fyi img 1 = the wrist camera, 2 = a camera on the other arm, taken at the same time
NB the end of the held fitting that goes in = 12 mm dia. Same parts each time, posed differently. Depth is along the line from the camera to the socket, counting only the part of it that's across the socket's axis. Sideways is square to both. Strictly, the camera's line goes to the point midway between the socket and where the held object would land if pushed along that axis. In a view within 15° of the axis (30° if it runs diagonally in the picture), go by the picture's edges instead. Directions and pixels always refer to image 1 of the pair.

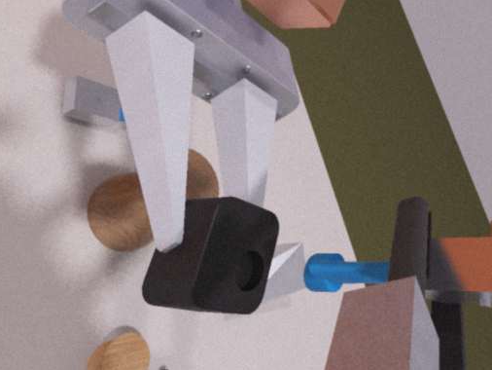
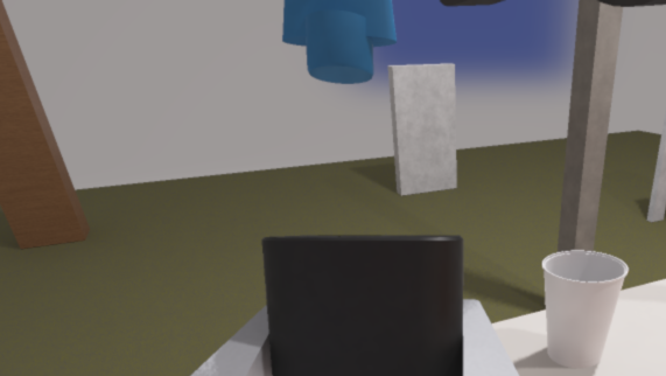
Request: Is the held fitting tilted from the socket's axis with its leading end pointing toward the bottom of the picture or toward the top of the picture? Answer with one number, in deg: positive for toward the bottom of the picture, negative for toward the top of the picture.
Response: 0
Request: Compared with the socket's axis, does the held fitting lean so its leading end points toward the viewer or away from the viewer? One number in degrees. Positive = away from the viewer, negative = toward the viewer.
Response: 0
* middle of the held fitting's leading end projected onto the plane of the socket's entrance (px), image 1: x=249, y=271

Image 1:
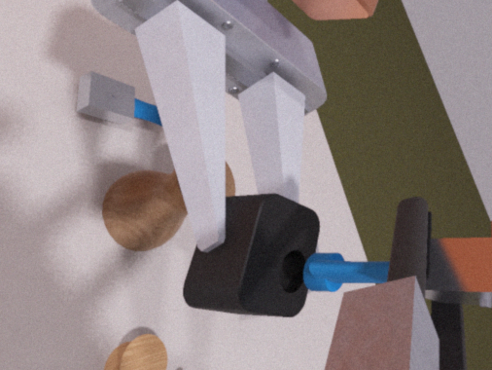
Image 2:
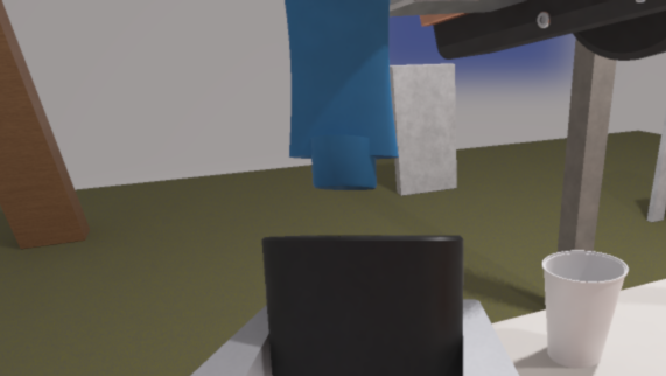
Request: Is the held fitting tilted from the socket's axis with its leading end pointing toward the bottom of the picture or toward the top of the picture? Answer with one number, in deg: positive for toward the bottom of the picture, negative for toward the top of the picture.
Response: 0
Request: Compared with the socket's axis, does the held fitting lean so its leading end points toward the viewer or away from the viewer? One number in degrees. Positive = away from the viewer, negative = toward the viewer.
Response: 0
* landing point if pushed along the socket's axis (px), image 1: x=293, y=271
